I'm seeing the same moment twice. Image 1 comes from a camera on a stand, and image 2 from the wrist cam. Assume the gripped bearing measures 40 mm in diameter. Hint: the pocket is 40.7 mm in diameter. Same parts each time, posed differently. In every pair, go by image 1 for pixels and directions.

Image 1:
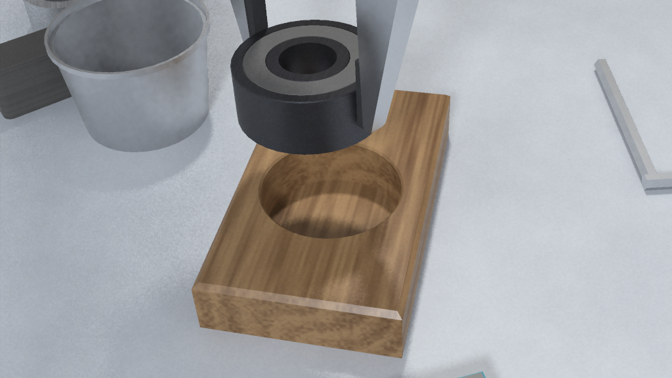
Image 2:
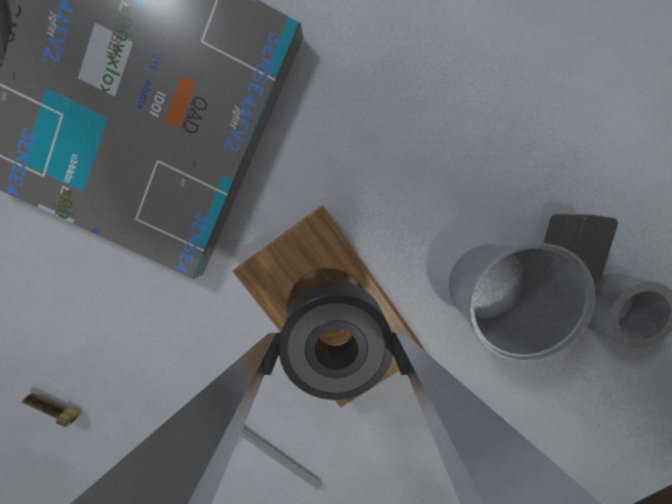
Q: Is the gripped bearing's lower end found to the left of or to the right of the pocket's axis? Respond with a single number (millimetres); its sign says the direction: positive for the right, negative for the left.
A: -4
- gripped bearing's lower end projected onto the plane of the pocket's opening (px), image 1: (317, 183)

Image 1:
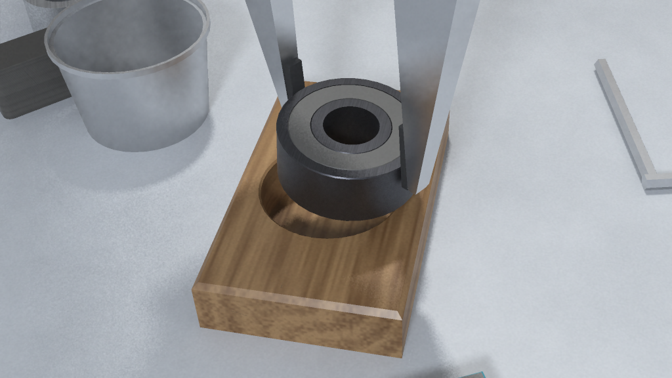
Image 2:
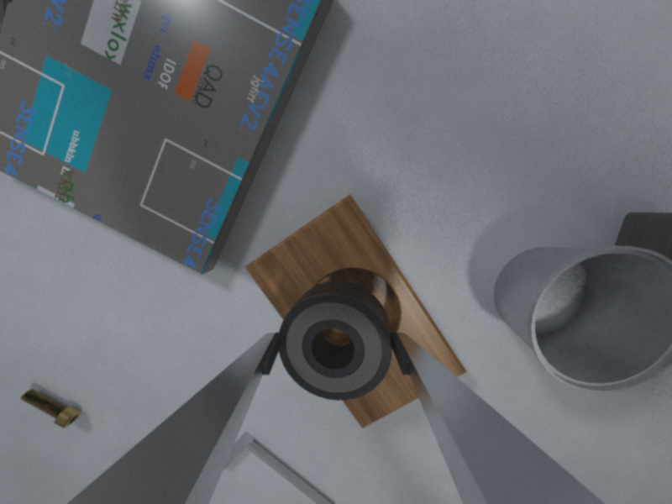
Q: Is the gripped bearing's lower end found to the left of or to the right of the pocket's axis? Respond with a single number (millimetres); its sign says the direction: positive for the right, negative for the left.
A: 5
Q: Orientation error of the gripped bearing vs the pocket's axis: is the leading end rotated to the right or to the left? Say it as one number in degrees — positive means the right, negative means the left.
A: -4
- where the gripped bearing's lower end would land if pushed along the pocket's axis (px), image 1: (349, 191)
